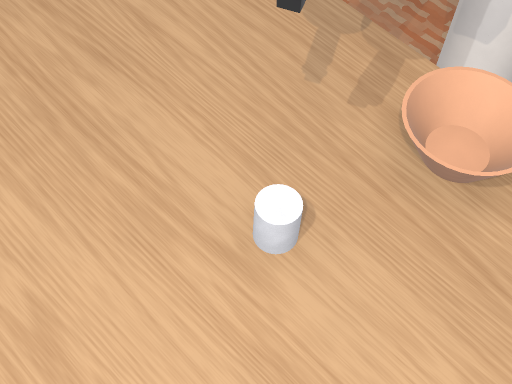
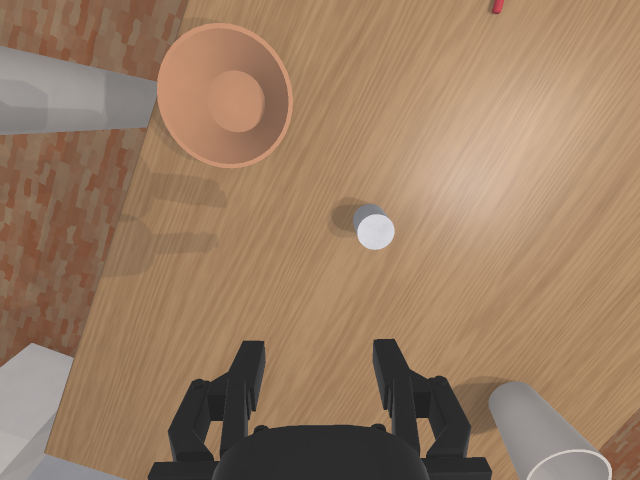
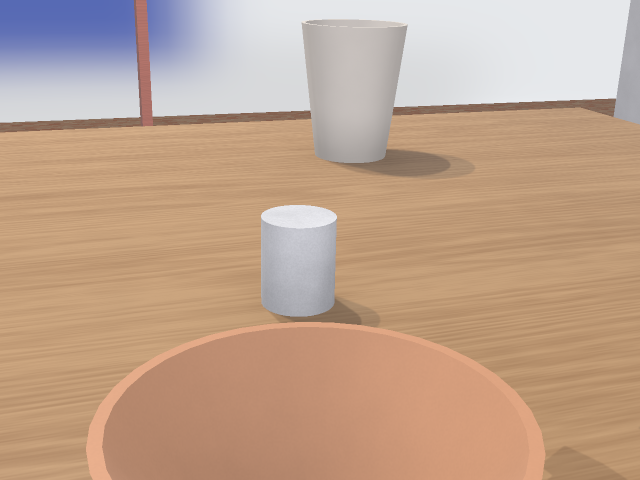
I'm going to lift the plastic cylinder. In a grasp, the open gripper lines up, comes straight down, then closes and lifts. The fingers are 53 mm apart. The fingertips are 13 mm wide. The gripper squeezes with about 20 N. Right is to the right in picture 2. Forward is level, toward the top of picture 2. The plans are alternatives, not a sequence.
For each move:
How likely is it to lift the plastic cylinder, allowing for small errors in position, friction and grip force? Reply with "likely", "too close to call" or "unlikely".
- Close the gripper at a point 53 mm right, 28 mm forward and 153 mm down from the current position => unlikely
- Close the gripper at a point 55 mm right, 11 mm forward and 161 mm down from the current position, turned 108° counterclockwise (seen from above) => likely
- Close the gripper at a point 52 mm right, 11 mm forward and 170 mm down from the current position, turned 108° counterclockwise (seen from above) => likely
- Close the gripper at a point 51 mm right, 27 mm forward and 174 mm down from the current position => too close to call
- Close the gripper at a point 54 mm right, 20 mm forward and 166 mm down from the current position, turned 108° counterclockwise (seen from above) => likely
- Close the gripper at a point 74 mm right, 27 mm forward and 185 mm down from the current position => unlikely
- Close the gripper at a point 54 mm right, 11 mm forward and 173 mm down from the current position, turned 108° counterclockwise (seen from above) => likely
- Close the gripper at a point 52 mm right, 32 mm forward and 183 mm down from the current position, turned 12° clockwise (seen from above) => unlikely
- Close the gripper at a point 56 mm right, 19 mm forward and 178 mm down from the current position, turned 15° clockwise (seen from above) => likely
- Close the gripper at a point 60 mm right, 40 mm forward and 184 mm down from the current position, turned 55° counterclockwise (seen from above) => unlikely
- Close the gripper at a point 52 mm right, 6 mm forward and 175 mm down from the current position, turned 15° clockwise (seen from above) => likely
